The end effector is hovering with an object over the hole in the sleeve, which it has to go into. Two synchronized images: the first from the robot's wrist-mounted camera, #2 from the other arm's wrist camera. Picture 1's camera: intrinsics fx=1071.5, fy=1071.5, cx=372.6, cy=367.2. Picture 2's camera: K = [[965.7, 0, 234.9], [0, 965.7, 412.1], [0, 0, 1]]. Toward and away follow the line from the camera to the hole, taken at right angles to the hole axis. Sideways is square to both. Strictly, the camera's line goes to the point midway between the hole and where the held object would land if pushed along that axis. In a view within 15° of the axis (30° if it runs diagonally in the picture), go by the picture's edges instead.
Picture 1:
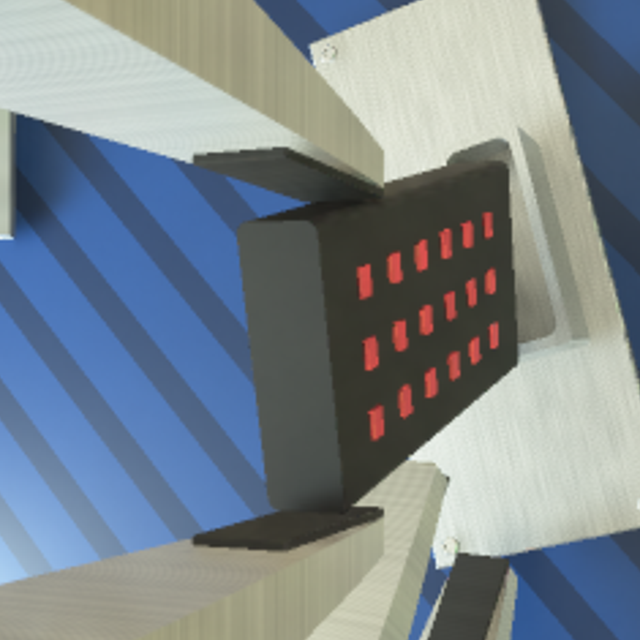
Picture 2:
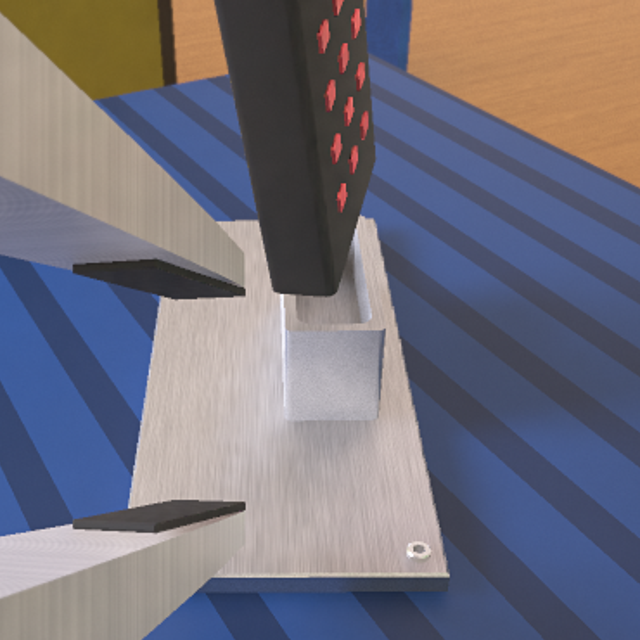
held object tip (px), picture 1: [484, 267]
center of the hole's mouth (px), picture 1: [500, 243]
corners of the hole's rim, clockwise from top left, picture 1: [443, 156], [507, 133], [559, 333], [493, 351]
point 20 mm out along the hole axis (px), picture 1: [477, 233]
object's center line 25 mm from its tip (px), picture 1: [444, 289]
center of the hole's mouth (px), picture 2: [328, 268]
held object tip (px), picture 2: [326, 220]
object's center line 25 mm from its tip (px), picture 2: [314, 127]
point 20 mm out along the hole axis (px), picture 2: [331, 191]
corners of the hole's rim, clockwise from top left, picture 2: [290, 221], [355, 220], [373, 323], [297, 324]
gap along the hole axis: 0.0164 m
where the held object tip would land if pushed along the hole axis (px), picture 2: [324, 283]
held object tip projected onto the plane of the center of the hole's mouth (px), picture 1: [502, 272]
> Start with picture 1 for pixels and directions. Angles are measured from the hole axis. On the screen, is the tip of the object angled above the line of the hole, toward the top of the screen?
Yes
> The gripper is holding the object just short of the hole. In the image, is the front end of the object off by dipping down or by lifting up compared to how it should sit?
up
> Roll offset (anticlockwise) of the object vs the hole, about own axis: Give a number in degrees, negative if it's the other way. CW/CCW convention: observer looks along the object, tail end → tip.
-16
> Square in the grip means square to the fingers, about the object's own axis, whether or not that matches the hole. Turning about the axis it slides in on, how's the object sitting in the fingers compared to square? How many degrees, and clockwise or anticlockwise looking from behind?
2 degrees clockwise
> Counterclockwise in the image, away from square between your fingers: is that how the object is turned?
No
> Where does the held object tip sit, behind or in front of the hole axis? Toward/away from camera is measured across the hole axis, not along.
in front
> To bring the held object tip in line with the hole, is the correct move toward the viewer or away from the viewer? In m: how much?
0.0032 m away
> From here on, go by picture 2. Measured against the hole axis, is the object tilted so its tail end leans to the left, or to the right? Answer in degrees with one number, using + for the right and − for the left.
-7
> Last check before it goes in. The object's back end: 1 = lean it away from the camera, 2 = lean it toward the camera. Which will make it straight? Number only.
1
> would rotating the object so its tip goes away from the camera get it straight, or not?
no
